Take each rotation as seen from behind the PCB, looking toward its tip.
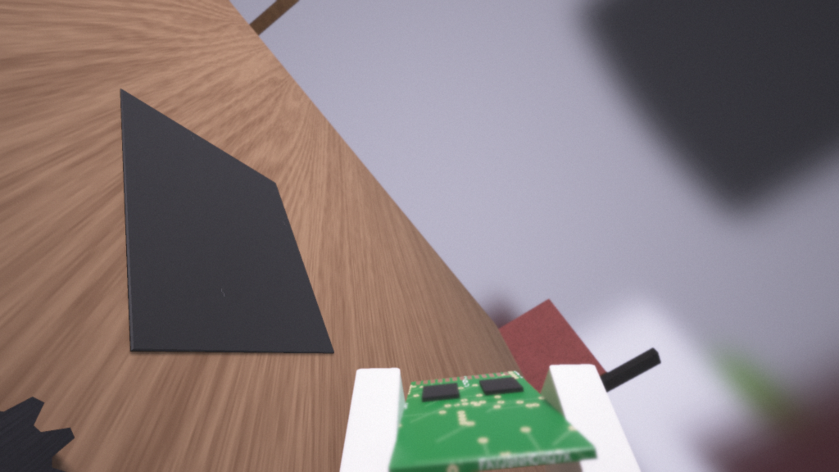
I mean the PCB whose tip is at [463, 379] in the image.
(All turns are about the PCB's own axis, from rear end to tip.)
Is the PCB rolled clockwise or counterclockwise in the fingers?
Counterclockwise

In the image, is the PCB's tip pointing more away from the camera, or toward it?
Away
